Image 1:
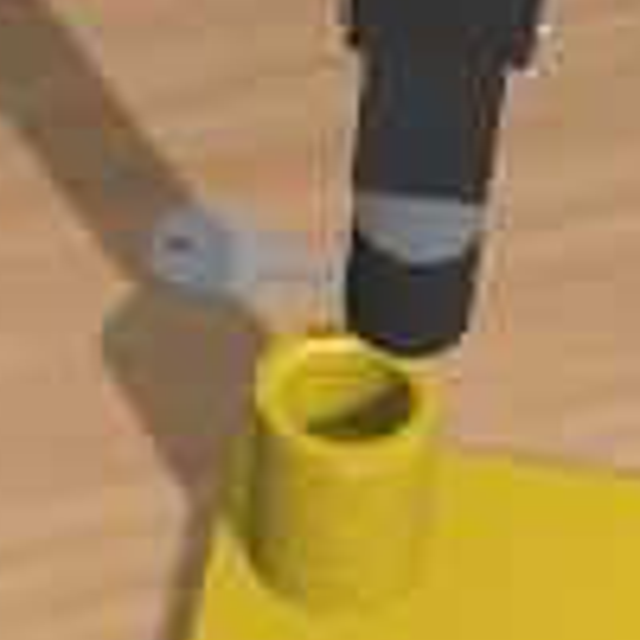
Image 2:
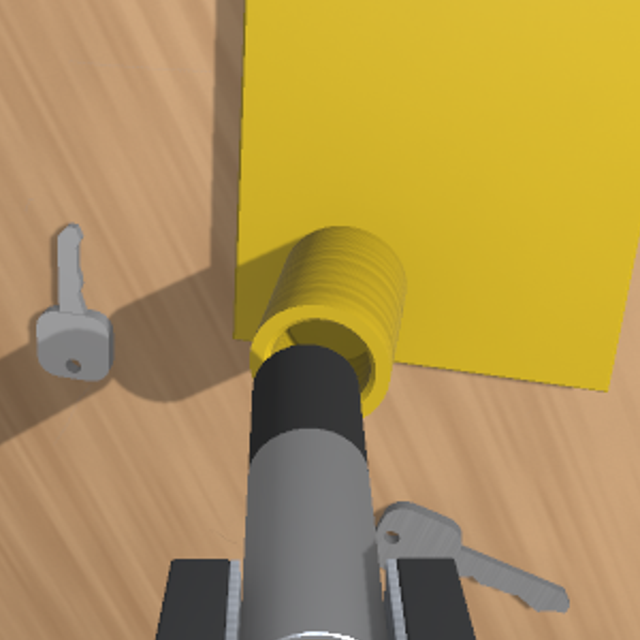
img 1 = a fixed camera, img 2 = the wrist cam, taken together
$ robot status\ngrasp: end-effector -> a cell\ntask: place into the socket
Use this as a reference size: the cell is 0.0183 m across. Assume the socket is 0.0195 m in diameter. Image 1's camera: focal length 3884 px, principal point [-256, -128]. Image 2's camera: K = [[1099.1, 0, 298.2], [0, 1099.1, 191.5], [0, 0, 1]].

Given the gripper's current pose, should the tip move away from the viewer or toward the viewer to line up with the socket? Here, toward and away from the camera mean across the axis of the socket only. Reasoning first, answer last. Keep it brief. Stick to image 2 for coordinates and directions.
Image 2: tip at [305, 389], socket at [319, 367]
Image 1: tip at [406, 308], socket at [346, 389]
Let g be the gap along the axis, d the offset away from image 2's camera, and s the offset to the right in image 2
s ≈ -1.2 mm
In image 2 it looks 4.2 mm out along the axis: 0.56 g + 0.83 d = 4.2
In image 1 it looks 7.6 mm across the axis (right is positive): -0.97 d - 0.26 s = 7.6
Solving: g = 18.6 mm, d = -7.5 mm
Final answer: away
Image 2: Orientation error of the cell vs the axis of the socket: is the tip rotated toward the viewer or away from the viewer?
away
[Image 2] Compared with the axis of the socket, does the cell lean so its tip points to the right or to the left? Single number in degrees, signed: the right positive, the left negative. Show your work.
Tip at [305, 389]
50 mm back along its center line: [312, 601]
If it were straight, that would be at [240, 603]
The difference has a component of 68.0 px to the right
At about 7.73 px/mm, that's 68.0 / 7.73 = 8.8 mm
Its back end leans asin(8.8 / 50) = 10° that way, so its tip points to the left
Final answer: -10
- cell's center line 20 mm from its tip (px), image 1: [416, 227]
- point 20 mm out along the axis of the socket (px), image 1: [354, 293]
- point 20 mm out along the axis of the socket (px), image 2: [301, 430]
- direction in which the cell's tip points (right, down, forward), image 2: [-0.01, -0.38, 0.92]
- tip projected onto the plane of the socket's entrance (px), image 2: [322, 333]
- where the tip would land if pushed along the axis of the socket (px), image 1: [398, 398]
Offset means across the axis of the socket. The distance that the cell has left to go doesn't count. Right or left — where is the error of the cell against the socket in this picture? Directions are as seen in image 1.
Right
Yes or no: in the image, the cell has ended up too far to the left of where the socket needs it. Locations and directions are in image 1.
No
